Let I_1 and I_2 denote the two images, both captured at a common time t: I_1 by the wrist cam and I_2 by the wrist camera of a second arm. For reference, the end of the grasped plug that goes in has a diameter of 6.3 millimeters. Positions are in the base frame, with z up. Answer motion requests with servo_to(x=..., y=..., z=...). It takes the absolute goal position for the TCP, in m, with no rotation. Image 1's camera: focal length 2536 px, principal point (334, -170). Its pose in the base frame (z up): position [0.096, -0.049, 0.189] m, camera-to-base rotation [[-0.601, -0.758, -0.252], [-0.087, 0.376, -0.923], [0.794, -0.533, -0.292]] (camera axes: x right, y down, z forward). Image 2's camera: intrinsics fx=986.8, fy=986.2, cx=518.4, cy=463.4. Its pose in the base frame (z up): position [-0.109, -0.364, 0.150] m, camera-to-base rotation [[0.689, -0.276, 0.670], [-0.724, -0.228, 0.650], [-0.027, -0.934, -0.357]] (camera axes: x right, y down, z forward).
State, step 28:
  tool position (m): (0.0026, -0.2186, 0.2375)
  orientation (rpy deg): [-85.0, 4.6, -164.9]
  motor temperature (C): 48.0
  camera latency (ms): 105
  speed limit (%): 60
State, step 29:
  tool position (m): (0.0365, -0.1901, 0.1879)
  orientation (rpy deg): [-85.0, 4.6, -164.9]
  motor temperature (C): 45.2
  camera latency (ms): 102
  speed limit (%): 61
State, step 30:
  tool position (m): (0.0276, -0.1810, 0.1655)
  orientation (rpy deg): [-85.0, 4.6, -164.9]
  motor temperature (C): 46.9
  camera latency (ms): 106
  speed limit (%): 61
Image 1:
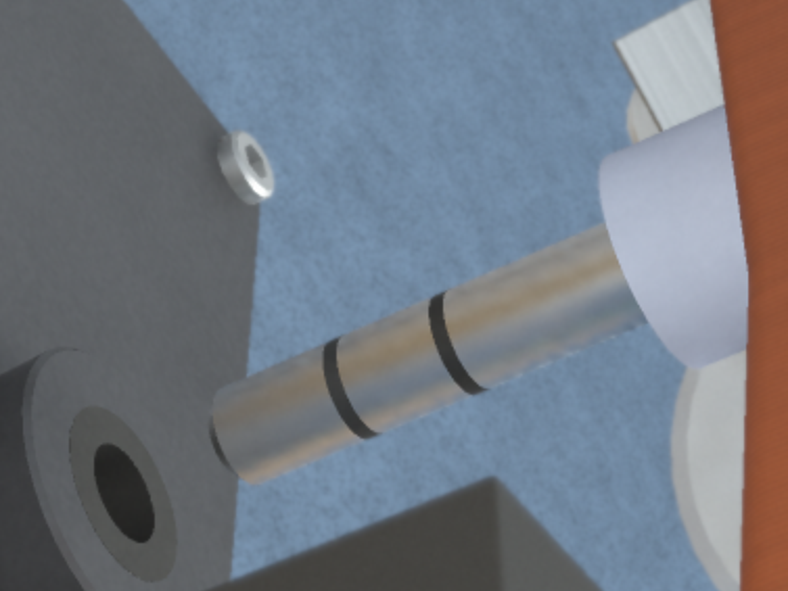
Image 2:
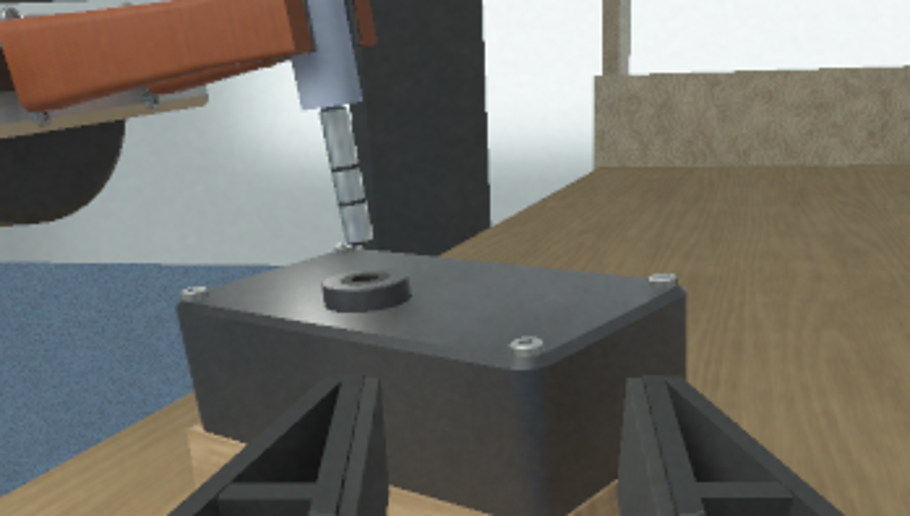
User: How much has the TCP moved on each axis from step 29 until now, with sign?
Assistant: (-0.0089, 0.0091, -0.0224)
